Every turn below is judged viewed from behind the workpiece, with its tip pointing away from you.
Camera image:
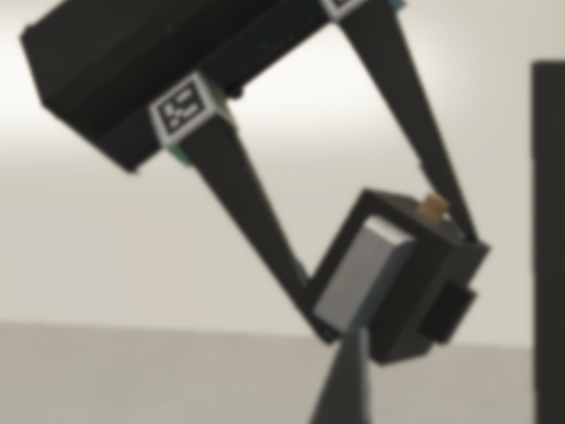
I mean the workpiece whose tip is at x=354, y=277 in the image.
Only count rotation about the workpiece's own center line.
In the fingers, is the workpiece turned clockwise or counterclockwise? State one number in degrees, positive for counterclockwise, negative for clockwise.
-23
